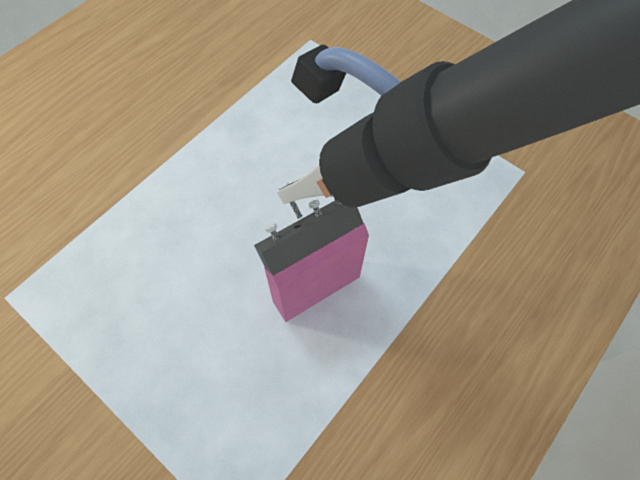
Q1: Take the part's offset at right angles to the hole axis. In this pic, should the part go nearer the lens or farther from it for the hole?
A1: Nearer

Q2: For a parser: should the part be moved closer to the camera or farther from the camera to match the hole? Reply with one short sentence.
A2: It should be moved closer to the camera.

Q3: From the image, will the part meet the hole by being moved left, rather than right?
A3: Yes

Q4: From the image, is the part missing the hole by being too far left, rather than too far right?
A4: No

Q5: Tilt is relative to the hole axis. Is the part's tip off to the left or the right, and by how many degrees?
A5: The right, 4°

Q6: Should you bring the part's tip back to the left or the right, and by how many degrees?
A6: The left, 4°

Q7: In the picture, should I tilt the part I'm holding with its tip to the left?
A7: Yes
